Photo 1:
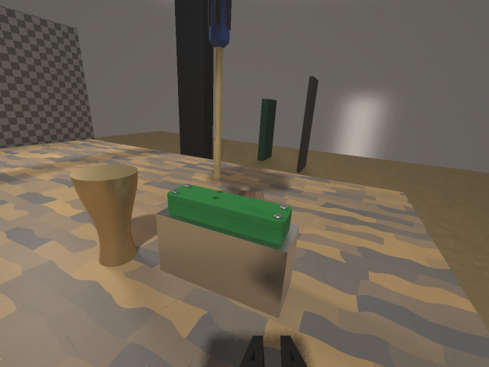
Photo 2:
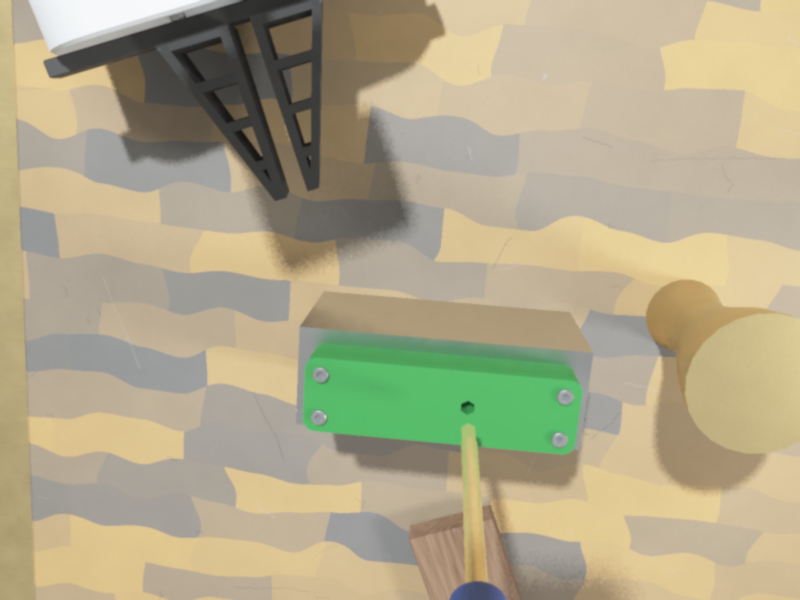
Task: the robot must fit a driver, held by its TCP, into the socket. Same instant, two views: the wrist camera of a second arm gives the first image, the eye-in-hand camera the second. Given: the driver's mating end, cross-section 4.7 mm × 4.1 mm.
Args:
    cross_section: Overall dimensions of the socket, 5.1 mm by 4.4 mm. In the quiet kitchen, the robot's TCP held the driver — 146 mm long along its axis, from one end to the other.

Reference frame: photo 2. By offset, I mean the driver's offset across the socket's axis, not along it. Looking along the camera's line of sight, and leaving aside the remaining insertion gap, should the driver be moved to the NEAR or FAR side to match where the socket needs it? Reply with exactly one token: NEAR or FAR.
NEAR
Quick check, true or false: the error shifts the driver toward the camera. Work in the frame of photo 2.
False
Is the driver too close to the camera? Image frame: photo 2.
No.
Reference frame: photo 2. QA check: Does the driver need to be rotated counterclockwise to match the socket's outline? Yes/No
No
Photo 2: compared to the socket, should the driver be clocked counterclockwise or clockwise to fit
clockwise
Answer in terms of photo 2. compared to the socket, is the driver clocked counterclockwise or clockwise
counterclockwise
